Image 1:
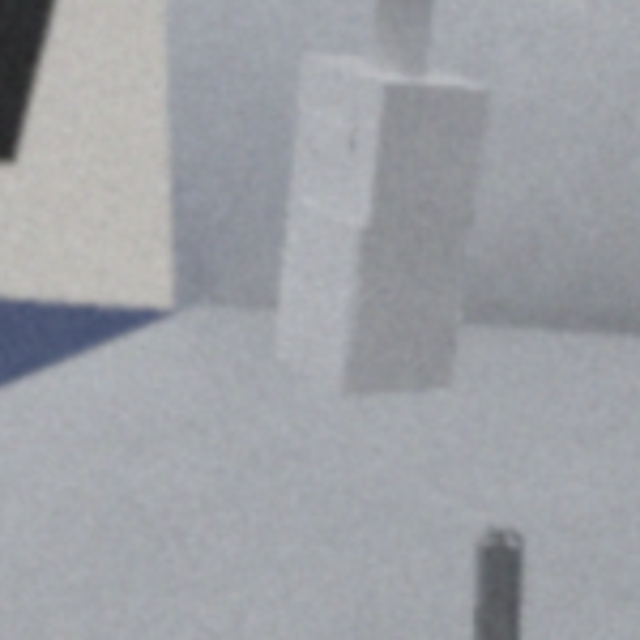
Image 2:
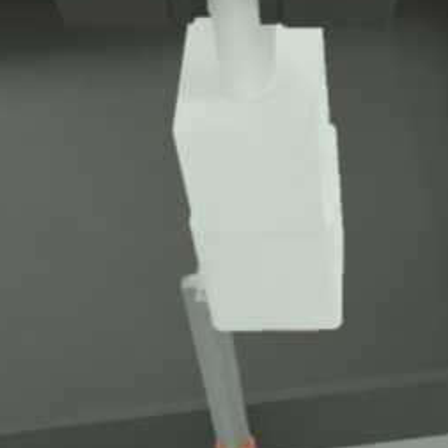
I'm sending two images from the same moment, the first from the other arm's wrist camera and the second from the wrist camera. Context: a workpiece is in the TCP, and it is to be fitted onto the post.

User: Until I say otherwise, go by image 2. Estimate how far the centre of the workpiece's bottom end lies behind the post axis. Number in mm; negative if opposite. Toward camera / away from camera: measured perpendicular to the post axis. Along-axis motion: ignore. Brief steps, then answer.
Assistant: Image 2: leading end at (279, 279), post at (201, 278)
Image 1: leading end at (362, 372), post at (499, 528)
Let g be the gap along the axis, d the offset away from image 2's camera, and s the offset to the right in image 2
s ≈ 10.1 mm
In image 2 it looks -2.1 mm out along the axis: 0.5 g + 0.86 d - 0.05 s = -2.1
In image 1 it looks 17.9 mm out along the axis: 0.96 g - 0.19 d - 0.21 s = 17.9
Solving: g = 18.4 mm, d = -12.5 mm
So: -12.5
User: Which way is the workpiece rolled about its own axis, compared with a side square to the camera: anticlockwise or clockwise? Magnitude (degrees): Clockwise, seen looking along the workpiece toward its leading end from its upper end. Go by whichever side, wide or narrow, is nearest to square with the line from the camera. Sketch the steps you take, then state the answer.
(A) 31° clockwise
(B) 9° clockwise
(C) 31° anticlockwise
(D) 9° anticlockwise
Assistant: Across its leading end, its midline runs from (217, 280) to (342, 278)
Square to the camera, that would run from (217, 288) to (341, 270)
So it's rolled about 9° clockwise
So: B
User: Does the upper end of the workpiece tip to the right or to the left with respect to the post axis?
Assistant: Left
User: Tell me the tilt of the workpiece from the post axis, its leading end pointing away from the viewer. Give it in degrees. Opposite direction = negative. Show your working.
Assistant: Leading end at (279, 279)
30 mm back along its center line: (254, 103)
If it were straight, that would be at (267, 131)
The difference has a component of 30.8 px away from the viewer
At about 7.94 px/mm, that's 30.8 / 7.94 = 3.9 mm
Its upper end leans asin(3.9 / 30) = 7° that way, so its leading end points toward the viewer
So: -7
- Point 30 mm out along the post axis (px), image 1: (503, 277)
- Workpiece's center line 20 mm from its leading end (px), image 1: (381, 201)
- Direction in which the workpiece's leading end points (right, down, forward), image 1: [-0.16, 0.93, 0.32]
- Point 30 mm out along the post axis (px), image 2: (176, 153)
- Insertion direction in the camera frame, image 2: [-0.01, 0.53, 0.85]
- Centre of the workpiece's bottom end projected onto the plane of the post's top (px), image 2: (285, 345)
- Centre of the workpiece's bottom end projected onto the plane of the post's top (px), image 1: (363, 524)
